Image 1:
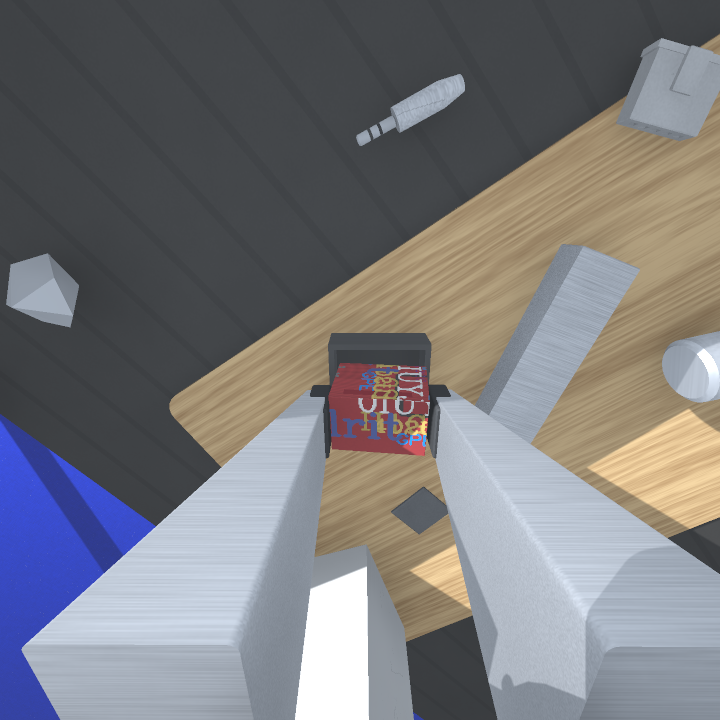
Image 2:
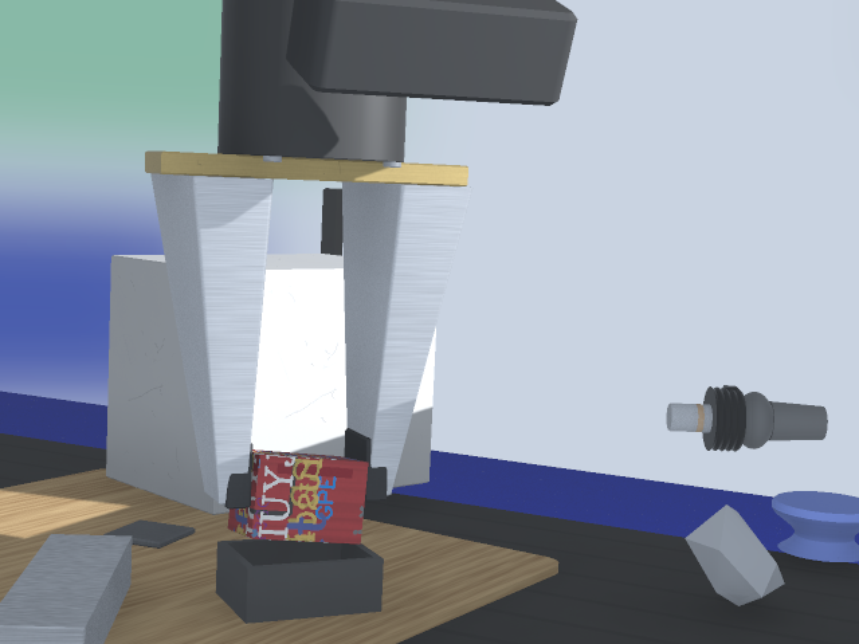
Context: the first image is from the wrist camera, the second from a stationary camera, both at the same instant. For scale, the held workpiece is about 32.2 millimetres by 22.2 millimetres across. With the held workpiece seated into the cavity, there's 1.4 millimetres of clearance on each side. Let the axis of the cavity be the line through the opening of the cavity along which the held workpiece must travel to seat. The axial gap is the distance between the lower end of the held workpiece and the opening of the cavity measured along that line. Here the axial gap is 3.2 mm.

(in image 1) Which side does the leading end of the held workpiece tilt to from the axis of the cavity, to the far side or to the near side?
near side
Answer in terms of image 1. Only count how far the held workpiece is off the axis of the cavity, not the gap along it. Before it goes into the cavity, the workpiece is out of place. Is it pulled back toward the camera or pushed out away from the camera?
Pushed out
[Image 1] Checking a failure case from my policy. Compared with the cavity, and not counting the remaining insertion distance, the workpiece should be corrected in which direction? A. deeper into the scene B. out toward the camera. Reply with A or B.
B
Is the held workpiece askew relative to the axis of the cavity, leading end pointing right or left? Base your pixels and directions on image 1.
right
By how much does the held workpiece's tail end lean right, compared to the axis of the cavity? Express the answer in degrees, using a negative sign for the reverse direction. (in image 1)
-7
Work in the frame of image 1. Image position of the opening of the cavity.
[379, 379]
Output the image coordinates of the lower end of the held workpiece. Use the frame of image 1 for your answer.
[382, 389]
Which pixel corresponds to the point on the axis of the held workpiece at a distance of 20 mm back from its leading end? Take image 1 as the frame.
[378, 421]
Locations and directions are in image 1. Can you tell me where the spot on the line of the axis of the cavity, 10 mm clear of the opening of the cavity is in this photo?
[380, 391]
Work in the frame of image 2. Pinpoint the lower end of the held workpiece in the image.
[293, 536]
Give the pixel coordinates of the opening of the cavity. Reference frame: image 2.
[299, 549]
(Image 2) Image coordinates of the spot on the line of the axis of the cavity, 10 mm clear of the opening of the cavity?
[300, 515]
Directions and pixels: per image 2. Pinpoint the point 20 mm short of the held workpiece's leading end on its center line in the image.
[300, 466]
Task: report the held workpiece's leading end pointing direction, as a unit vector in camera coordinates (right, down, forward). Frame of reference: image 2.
[-0.10, 0.99, -0.05]
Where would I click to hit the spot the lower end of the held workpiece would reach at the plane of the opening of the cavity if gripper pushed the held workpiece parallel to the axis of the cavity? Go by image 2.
[293, 547]
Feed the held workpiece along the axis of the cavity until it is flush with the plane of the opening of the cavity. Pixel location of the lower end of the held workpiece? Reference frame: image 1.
[381, 385]
